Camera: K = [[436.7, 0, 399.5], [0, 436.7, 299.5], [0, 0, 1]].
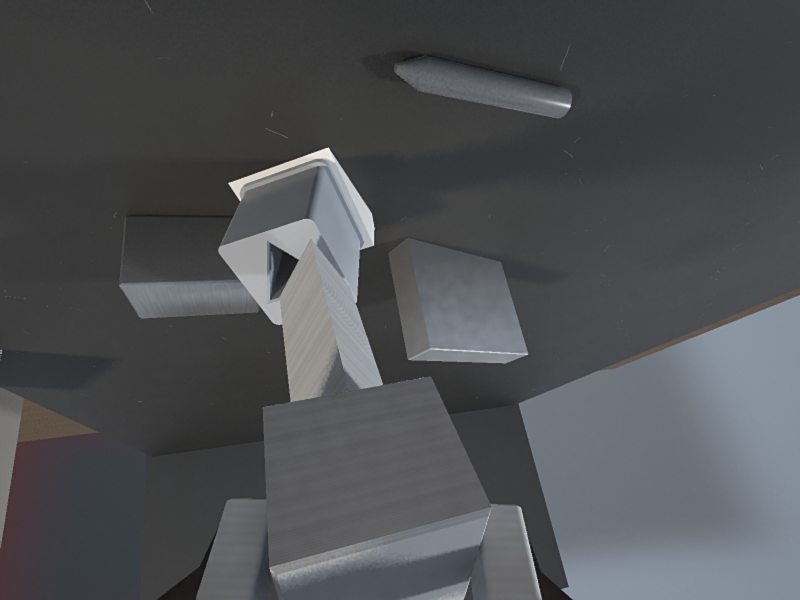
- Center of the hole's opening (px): (291,277)
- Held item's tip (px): (314,275)
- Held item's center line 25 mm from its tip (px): (322,311)
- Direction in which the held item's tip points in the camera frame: [-0.27, -0.57, 0.77]
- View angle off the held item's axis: 32.7°
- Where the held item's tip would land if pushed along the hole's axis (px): (316,262)
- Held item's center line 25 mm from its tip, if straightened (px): (306,318)

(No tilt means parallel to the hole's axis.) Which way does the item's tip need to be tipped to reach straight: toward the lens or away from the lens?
Toward the lens, by 9.8°.

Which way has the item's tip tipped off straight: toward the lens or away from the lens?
Away from the lens, by 9.8°.

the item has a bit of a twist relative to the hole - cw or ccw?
cw

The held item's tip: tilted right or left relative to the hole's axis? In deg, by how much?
11.5° left

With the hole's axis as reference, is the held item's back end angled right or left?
Right

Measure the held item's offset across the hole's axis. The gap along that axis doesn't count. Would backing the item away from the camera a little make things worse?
No

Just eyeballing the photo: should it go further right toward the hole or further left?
It should go further left.

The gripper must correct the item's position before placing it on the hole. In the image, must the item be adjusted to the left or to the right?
To the left
